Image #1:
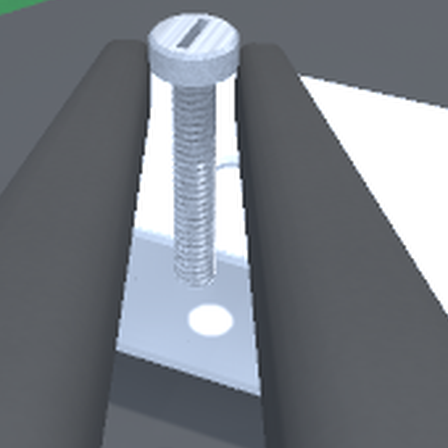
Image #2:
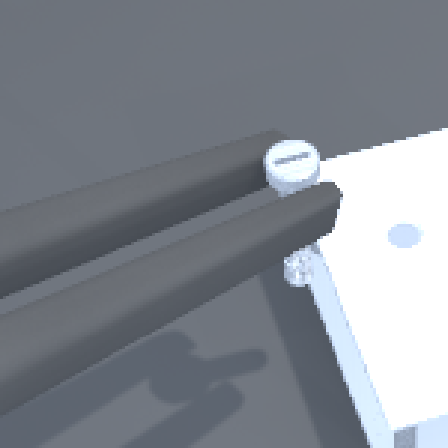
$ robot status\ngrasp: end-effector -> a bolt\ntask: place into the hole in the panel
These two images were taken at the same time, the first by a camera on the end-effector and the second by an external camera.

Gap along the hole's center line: 0.2 mm
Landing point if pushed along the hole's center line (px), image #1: [195, 277]
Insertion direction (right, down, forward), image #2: [-0.01, 0.70, 0.71]
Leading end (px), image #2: [298, 276]
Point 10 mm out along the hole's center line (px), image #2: [404, 205]
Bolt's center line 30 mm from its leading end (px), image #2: [293, 189]
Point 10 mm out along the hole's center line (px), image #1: [235, 119]
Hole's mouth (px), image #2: [404, 232]
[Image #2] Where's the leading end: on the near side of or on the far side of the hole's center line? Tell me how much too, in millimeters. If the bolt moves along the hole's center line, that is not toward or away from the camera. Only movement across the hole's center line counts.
Near side, 11.9 mm
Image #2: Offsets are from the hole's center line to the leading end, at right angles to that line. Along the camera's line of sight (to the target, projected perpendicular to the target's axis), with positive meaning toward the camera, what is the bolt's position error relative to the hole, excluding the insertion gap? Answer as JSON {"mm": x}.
{"mm": 11.9}
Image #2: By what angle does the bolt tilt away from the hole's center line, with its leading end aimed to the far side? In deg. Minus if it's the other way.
-1
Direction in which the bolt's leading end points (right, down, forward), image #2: [0.01, 0.72, 0.70]
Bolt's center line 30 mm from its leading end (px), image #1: [194, 99]
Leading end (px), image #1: [195, 276]
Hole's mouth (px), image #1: [233, 170]
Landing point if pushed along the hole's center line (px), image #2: [298, 276]
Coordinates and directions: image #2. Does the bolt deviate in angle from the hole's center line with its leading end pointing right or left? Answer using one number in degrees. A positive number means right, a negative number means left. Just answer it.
+1
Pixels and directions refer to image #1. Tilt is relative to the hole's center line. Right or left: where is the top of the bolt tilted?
left
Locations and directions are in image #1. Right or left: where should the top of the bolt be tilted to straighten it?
right
